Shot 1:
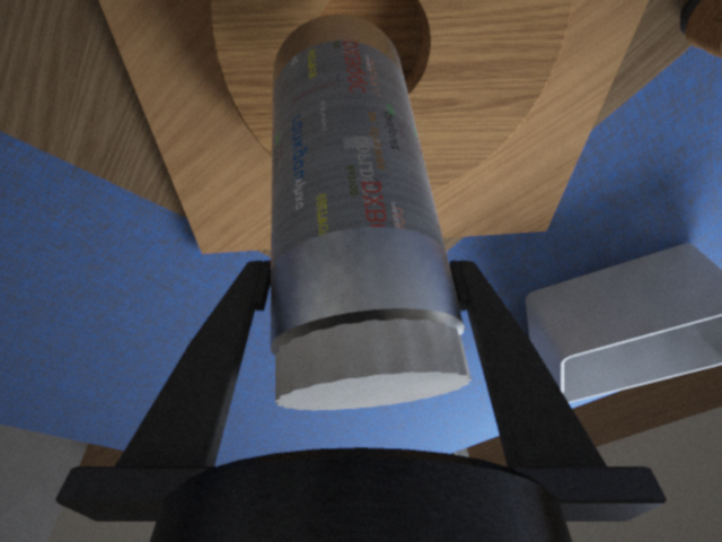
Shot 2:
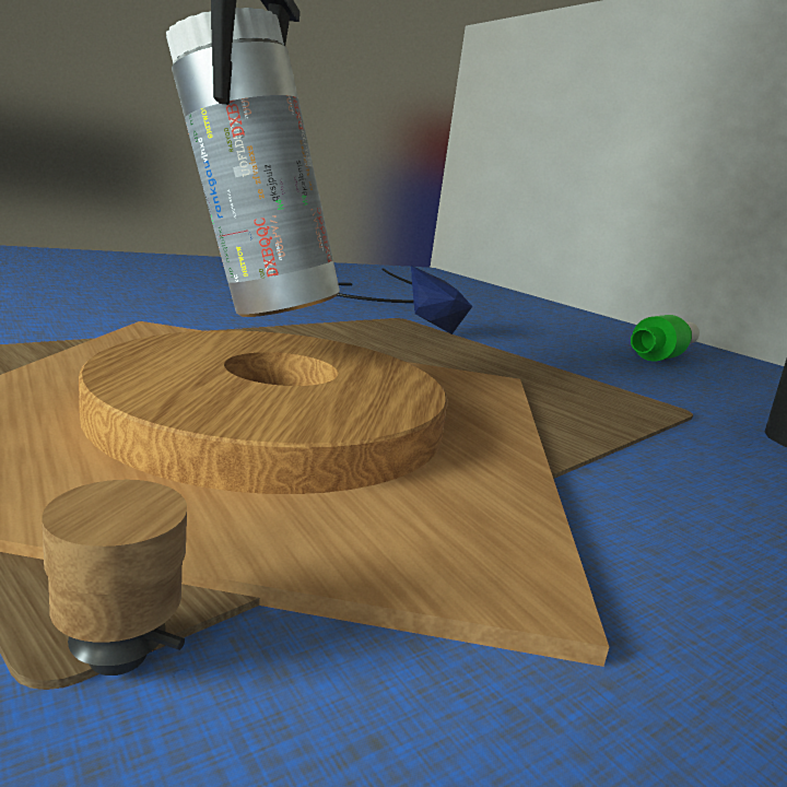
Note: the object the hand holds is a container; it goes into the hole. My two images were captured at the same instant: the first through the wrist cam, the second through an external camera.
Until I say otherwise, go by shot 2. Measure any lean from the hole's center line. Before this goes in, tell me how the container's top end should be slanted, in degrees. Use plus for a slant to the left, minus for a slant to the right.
-18°
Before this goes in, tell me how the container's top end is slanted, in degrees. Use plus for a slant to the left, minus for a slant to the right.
+18°
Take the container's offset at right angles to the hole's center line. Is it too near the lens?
No
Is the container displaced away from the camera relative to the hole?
Yes
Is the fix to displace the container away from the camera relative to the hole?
No
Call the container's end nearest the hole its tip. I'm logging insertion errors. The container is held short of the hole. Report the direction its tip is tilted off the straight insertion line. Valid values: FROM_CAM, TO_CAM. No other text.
TO_CAM
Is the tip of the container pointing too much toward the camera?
Yes
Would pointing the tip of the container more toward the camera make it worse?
Yes
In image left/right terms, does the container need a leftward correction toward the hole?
Yes
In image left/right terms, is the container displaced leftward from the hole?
No
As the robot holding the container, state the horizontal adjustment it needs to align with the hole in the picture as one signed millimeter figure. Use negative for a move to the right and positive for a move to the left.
+1 mm
